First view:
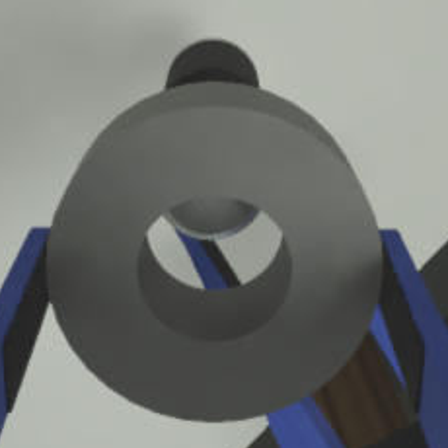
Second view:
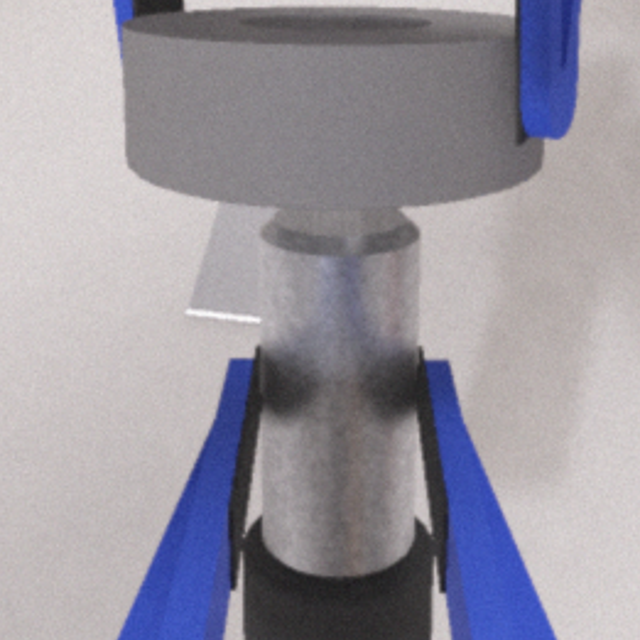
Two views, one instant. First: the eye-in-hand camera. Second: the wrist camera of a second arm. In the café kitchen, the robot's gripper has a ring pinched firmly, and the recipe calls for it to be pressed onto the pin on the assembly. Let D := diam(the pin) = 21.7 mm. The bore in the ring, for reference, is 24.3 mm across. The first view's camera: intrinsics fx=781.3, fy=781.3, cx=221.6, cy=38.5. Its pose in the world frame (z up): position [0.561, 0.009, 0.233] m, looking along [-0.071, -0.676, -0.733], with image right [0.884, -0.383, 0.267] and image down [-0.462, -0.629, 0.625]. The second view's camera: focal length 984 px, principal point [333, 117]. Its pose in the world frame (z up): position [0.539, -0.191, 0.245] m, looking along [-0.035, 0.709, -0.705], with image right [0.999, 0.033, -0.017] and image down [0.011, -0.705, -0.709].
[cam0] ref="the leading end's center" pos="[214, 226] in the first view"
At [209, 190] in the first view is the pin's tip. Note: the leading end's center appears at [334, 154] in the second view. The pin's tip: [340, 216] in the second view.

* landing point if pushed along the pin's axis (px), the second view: [334, 223]
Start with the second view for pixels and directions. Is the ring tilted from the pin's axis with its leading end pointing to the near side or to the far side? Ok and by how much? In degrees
0 deg
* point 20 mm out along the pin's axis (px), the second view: [341, 68]
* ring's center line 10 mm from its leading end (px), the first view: [214, 250]
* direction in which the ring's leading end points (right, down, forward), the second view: [0.00, 0.98, 0.19]
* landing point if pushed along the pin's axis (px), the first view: [215, 206]
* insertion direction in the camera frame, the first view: [-0.01, -0.16, 0.99]
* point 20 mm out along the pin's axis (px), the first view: [208, 233]
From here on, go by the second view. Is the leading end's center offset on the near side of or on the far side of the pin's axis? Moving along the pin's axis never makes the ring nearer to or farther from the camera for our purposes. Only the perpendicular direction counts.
near side
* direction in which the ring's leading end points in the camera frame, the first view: [-0.01, -0.16, 0.99]
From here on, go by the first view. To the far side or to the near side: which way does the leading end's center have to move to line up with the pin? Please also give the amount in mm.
near side, 3.2 mm
